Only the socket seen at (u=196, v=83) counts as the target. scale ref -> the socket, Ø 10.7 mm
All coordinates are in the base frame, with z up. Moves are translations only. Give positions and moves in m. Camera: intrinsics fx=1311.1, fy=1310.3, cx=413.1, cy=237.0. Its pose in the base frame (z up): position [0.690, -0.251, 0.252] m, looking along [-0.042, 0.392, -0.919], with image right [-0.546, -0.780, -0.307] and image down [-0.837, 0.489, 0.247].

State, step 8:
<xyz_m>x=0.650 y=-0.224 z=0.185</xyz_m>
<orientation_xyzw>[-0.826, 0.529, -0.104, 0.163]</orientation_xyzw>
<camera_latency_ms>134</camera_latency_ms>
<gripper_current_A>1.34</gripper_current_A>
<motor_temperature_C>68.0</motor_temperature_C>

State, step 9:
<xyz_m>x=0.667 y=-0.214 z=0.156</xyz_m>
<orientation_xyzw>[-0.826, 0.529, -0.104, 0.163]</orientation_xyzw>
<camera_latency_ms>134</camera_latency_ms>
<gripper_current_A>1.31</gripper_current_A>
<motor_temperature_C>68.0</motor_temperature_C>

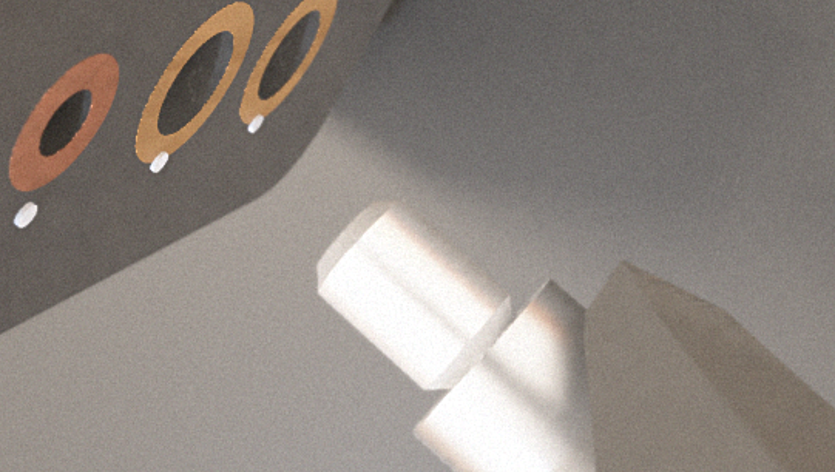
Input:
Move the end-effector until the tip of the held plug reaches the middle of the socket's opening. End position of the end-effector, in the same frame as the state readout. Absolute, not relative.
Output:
x=0.685 y=-0.206 z=0.147
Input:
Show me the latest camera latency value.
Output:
134 ms
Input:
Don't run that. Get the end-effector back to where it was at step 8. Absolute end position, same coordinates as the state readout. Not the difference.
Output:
x=0.650 y=-0.224 z=0.185
